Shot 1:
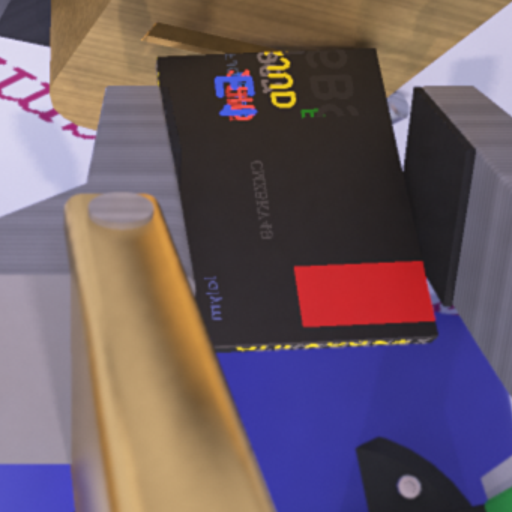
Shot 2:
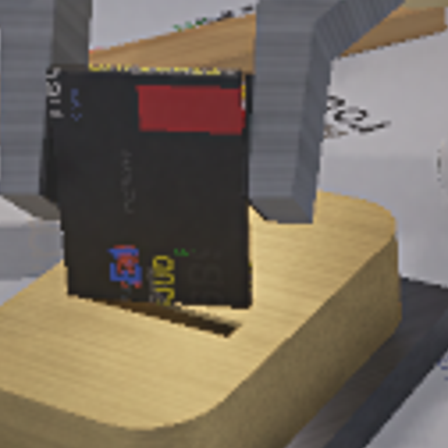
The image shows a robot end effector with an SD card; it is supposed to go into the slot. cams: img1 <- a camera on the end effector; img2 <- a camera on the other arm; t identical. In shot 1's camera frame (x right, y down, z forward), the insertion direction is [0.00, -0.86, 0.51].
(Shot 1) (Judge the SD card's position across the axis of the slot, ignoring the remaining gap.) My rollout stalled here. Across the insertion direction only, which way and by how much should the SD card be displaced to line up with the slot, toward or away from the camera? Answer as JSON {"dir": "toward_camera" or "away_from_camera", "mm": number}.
{"dir": "away_from_camera", "mm": 0.7}
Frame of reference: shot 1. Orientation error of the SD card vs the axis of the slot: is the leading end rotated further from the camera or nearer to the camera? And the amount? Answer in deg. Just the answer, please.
nearer, 2°
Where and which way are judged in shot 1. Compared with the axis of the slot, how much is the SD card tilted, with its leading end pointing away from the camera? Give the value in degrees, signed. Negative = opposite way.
-2
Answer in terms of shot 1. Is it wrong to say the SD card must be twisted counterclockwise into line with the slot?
Yes
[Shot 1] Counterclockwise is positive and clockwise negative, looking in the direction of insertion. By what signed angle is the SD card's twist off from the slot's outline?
+21°
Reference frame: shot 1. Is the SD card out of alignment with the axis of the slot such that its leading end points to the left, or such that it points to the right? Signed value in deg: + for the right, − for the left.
-2
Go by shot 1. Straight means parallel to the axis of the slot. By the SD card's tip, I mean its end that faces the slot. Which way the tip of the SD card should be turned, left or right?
It should be turned to the right.
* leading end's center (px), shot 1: [264, 56]
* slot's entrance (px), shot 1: [254, 54]
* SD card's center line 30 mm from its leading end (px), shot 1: [306, 325]
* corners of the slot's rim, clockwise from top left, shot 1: [158, 24], [356, 69], [341, 82], [146, 39]
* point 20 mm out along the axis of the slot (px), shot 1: [271, 222]
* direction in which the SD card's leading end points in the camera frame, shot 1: [-0.05, -0.87, 0.49]
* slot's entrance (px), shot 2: [151, 307]
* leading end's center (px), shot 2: [159, 299]
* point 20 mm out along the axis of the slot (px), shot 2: [134, 165]
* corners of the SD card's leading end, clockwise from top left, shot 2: [72, 289], [253, 301], [250, 310], [67, 297]
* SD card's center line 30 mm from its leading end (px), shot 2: [144, 84]
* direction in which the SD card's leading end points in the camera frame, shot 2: [0.06, 0.94, 0.35]
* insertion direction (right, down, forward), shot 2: [0.10, 0.94, 0.32]
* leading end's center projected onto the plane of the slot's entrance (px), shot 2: [160, 304]
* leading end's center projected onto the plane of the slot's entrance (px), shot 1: [264, 50]
